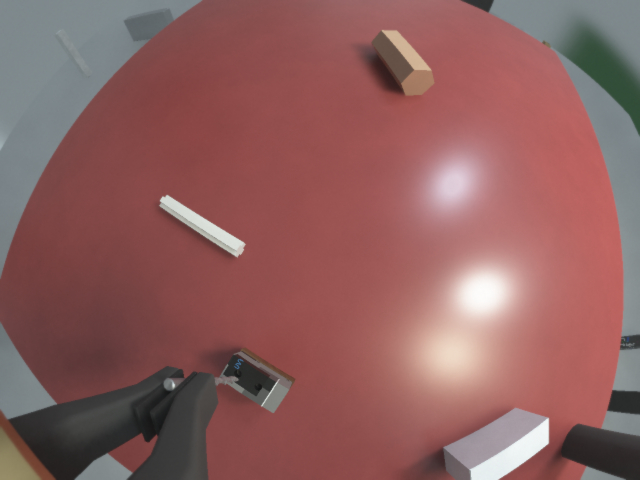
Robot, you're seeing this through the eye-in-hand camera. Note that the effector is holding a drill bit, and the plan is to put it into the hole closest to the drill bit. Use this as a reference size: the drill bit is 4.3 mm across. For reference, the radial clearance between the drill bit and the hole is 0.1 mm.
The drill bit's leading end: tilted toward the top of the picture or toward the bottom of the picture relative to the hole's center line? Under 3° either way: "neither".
down
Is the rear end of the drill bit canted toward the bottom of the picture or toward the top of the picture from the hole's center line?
up
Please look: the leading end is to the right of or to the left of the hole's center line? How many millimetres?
right, 1 mm
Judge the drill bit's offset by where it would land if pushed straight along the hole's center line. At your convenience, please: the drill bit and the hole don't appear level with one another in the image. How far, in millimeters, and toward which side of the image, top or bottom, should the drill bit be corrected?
Toward the top, 2 mm
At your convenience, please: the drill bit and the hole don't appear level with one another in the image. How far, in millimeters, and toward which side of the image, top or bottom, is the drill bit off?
Toward the bottom, 2 mm
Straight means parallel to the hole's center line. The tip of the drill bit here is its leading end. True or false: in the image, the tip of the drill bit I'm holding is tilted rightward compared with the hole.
True
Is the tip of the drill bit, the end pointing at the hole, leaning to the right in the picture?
Yes
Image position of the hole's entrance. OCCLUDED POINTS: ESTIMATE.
[237, 373]
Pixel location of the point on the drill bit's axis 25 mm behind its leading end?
[217, 381]
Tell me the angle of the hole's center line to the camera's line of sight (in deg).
20°
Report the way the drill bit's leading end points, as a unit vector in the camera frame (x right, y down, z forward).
[0.03, 0.47, 0.88]
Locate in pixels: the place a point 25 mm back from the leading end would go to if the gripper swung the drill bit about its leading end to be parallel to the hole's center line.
[218, 390]
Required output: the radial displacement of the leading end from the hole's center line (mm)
2 mm
